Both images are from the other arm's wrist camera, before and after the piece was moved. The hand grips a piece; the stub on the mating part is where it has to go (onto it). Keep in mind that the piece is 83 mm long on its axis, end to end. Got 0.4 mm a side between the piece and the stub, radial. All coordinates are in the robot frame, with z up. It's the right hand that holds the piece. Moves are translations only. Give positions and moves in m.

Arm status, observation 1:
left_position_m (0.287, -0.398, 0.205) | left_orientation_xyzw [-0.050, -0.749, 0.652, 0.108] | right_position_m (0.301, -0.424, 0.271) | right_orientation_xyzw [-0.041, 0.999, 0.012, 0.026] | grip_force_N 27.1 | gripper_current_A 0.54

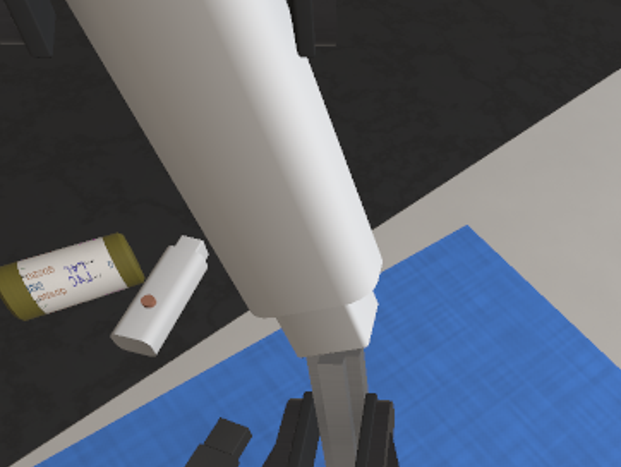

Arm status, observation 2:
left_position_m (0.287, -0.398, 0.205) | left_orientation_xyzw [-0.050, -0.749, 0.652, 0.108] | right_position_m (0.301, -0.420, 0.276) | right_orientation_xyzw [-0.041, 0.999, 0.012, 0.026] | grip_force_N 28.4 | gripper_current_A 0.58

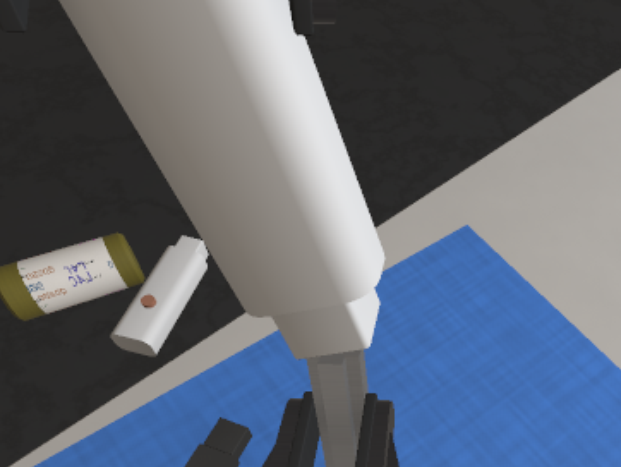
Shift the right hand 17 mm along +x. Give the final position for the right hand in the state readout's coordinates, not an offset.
(0.318, -0.420, 0.276)
